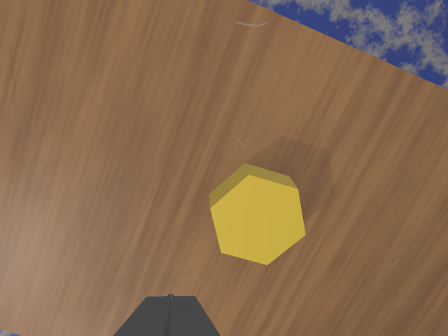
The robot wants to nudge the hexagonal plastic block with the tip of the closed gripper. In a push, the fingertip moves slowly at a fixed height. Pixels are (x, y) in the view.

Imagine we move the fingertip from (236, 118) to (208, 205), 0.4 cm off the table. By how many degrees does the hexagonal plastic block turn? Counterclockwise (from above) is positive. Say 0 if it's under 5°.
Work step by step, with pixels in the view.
In the view, it goes mostly down.
The center of mass is at (255, 213). Projected to the push's height, it's at (254, 208).
The push's line passes left of the center of mass.
Pushing down, left of the center of mass, turns it counterclockwise.
Answer: 42
